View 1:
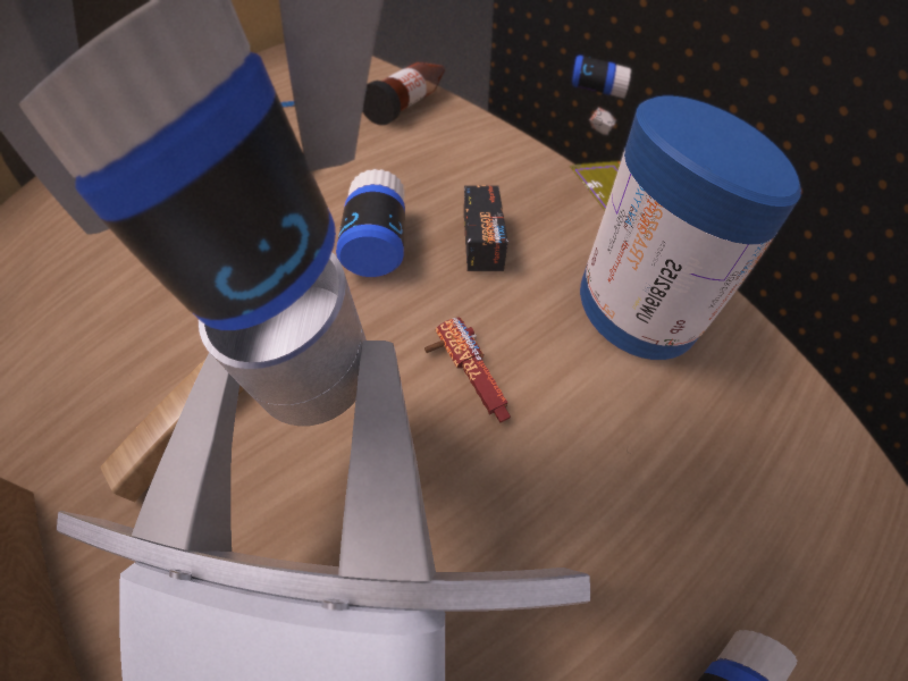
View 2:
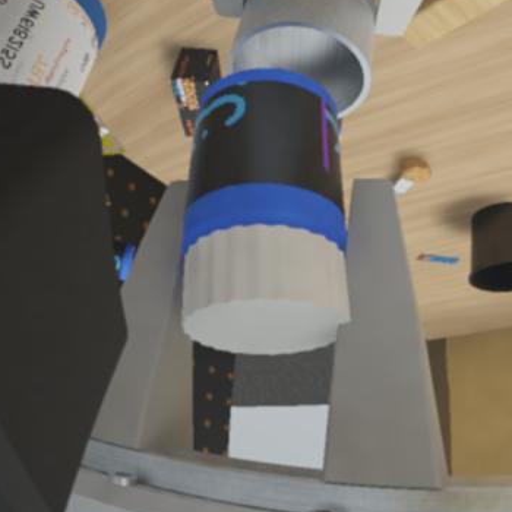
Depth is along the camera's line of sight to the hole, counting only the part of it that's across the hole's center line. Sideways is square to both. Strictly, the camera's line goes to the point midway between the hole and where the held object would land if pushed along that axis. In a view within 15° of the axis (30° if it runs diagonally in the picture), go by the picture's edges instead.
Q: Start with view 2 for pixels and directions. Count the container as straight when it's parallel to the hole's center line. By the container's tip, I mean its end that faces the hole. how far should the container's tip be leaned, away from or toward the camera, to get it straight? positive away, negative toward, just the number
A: -3°
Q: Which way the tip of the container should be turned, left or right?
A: It should be turned to the right.
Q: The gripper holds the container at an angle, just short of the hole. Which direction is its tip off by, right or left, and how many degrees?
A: Left, 7 degrees
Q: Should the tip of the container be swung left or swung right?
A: It should be swung right.
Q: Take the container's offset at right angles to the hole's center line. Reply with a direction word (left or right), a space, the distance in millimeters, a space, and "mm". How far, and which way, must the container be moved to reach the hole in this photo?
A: right 5.1 mm
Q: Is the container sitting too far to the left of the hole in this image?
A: Yes
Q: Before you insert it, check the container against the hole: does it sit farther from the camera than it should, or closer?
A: Closer
